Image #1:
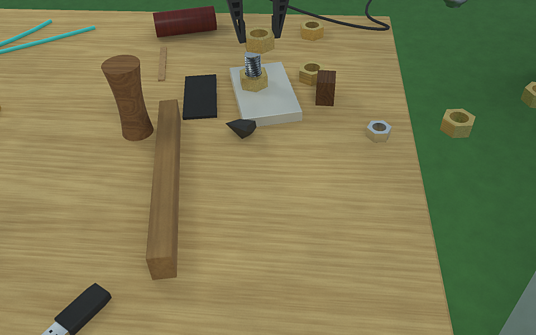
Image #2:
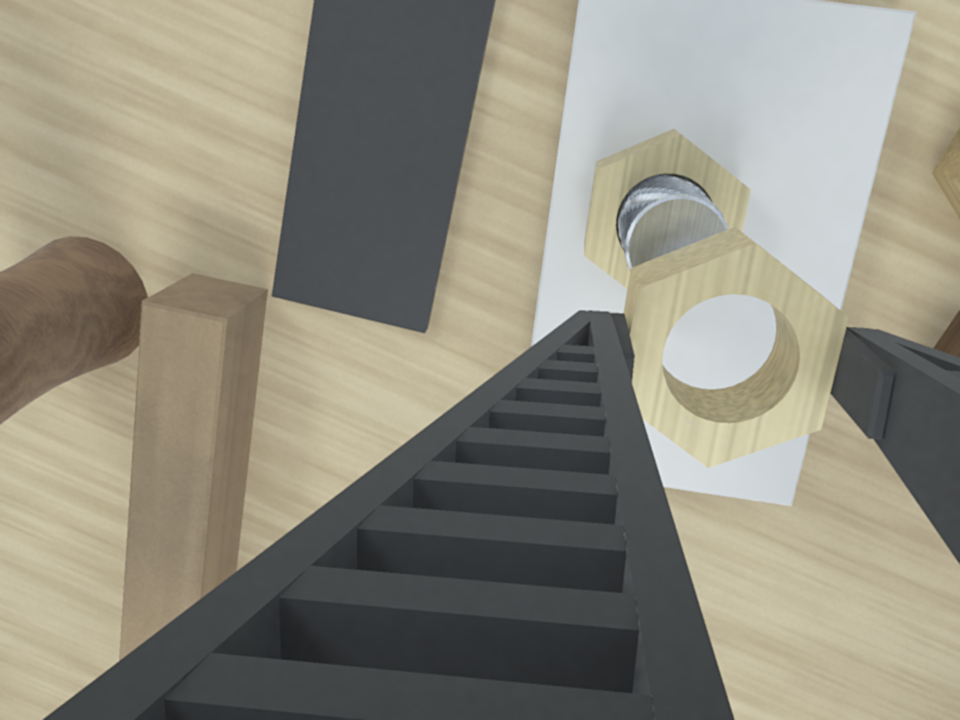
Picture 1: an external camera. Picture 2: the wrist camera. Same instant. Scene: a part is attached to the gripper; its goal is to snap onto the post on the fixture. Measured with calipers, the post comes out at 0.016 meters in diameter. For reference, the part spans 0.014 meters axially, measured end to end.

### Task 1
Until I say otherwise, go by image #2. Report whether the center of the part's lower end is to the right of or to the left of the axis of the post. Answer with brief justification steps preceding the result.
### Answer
Leading end at (714, 331), post at (678, 248)
Gap along the axis ≈ 10.7 mm
Pushed straight on, it lands at (704, 311)
Its miss has a component of 30.7 px to the right
Scale that way ≈ 6.85 px/mm
Offset = 30.7 / 6.85 = 4.5 mm
So: right
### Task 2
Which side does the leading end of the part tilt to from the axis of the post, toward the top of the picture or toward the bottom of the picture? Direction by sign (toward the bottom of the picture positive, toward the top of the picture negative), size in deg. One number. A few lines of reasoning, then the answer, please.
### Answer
Leading end at (714, 331)
10 mm back along its center line: (725, 352)
If it were straight, that would be at (724, 353)
The difference has a component of 1.9 px toward the top of the picture
At about 7.43 px/mm, that's 1.9 / 7.43 = 0.3 mm
Its back end leans asin(0.3 / 10) = 2° that way, so its leading end points toward the bottom of the picture
So: +2
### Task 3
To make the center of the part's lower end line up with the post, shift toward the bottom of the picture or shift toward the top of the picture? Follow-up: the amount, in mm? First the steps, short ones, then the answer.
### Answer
Leading end at (714, 331), post at (678, 248)
Gap along the axis ≈ 10.7 mm
Pushed straight on, it lands at (704, 311)
Its miss has a component of 62.9 px toward the bottom of the picture
Scale that way ≈ 6.59 px/mm
Offset = 62.9 / 6.59 = 9.5 mm
So: 9.5 mm up
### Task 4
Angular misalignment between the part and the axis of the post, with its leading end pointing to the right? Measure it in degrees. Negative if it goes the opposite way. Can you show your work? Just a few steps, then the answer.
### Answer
Leading end at (714, 331)
10 mm back along its center line: (725, 352)
If it were straight, that would be at (724, 353)
The difference has a component of 1.0 px to the right
At about 7.95 px/mm, that's 1.0 / 7.95 = 0.1 mm
Its back end leans asin(0.1 / 10) = 1° that way, so its leading end points to the left
So: -1
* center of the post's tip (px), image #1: (252, 53)
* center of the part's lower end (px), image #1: (259, 47)
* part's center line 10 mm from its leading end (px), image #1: (259, 36)
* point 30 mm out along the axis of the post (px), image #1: (250, 23)
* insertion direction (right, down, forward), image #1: [0.02, 0.74, 0.67]
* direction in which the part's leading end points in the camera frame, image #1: [0.02, 0.76, 0.65]
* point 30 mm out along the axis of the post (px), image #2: (704, 299)
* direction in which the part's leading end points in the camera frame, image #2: [0.09, -0.29, 0.95]
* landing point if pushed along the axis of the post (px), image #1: (259, 57)
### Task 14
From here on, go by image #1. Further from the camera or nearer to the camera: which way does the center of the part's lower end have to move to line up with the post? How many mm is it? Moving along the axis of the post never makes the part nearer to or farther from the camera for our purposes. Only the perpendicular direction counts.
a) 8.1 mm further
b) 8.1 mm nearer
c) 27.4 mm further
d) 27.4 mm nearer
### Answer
a
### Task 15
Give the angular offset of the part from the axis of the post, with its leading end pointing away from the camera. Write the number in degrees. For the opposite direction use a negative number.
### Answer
-2
